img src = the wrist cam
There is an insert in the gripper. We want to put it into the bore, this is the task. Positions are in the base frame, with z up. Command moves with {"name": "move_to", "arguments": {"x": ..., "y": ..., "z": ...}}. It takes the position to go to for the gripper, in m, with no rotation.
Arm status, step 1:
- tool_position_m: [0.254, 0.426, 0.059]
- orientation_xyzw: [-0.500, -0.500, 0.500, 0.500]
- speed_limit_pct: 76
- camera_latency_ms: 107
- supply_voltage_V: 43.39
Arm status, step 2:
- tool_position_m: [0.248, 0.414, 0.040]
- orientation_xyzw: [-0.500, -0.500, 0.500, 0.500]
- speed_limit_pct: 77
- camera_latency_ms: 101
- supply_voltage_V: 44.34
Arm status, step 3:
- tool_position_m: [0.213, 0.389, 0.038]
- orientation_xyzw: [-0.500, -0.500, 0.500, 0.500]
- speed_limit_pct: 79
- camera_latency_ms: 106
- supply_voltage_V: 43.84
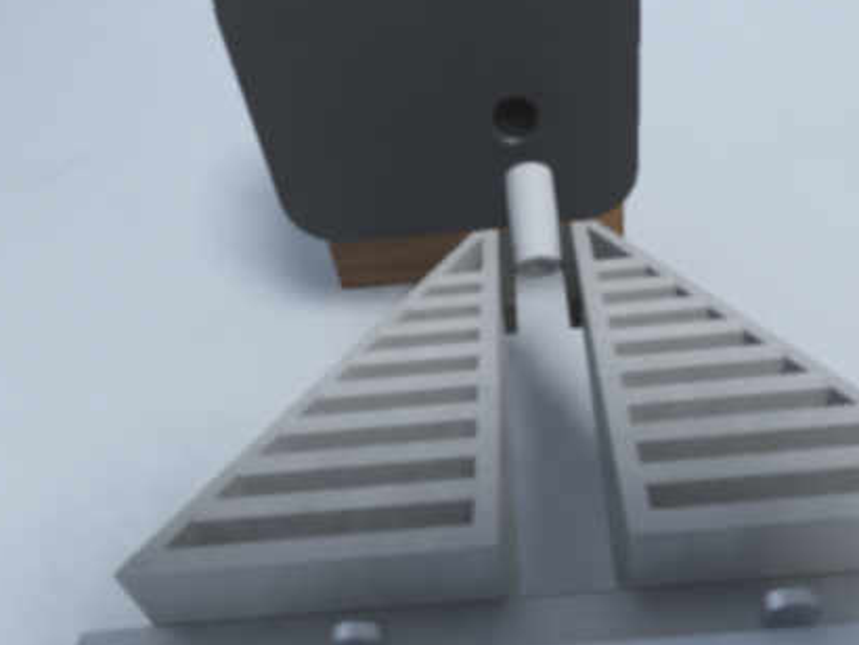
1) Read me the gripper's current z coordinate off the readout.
0.038 m
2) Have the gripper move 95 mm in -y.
{"name": "move_to", "arguments": {"x": 0.213, "y": 0.294, "z": 0.038}}
